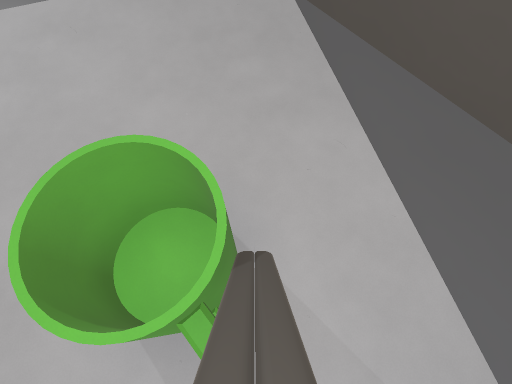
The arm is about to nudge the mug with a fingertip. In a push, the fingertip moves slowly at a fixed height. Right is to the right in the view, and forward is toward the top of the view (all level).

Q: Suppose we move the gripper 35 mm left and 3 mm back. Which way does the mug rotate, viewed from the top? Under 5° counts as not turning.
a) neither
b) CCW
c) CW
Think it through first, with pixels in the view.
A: The push goes from (254, 255) to (164, 263).
In the view, it goes mostly left.
The center of mass is at (164, 261). Projected to the push's height, it's at (142, 247).
The push's line passes below the center of mass.
Pushing left, below the center of mass, turns it clockwise.
Answer: c

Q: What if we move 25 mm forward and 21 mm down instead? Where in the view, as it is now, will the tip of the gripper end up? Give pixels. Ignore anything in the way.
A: (254, 211)

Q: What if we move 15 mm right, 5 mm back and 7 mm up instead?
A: (295, 265)

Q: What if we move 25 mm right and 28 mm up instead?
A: (334, 238)
